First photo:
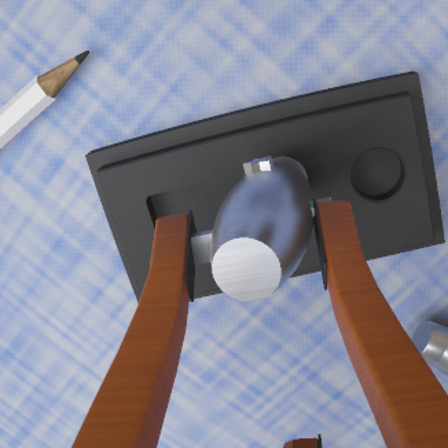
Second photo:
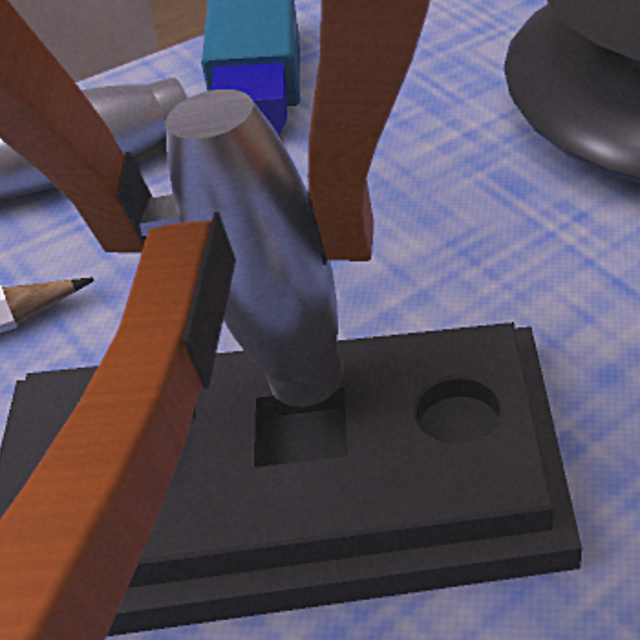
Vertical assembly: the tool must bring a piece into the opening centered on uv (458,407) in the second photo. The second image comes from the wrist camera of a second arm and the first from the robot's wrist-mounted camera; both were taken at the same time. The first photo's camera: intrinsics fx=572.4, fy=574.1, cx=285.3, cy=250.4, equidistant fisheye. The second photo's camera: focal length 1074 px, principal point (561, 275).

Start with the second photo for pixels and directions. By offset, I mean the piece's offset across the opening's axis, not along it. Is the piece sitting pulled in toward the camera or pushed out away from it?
Pushed out away from the camera, 7 mm.

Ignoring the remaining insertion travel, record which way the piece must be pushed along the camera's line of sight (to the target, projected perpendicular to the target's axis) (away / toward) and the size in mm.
Toward, 7 mm

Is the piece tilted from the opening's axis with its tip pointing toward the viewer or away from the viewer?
Toward

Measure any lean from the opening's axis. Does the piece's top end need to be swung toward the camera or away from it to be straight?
The top end needs to be swung toward the camera.
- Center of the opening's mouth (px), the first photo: (378, 175)
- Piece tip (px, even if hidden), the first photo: (283, 179)
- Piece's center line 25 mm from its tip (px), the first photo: (271, 208)
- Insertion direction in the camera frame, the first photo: [-0.02, -0.39, 0.92]
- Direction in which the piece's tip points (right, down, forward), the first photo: [0.11, -0.39, 0.91]
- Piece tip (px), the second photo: (308, 379)
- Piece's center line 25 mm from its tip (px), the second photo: (273, 284)
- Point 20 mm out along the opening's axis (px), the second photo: (455, 336)
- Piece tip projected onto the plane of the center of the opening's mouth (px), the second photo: (312, 398)
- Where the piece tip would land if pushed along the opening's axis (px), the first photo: (283, 174)
